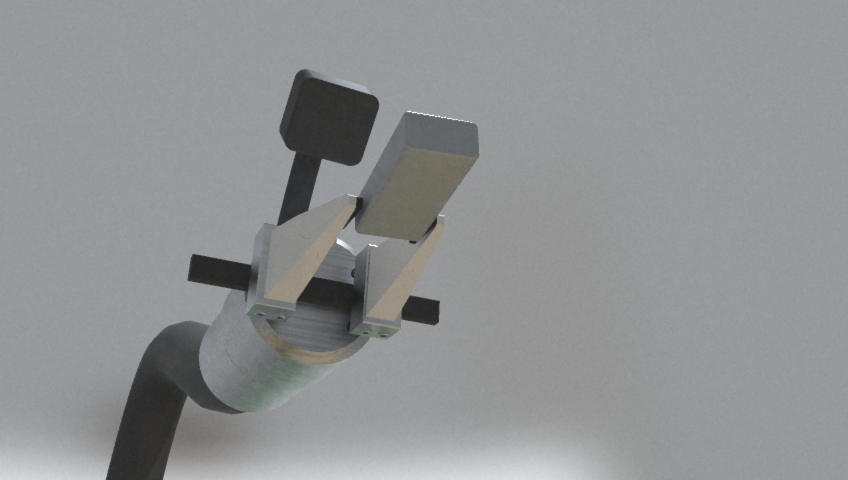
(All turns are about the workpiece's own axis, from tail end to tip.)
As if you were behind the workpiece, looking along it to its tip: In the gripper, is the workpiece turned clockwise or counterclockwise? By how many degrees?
clockwise, 2 degrees

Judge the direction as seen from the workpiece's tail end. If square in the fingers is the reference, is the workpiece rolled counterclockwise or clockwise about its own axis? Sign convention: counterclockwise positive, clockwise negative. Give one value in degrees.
-2

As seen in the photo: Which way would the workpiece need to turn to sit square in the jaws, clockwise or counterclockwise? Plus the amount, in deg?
clockwise, 2 degrees
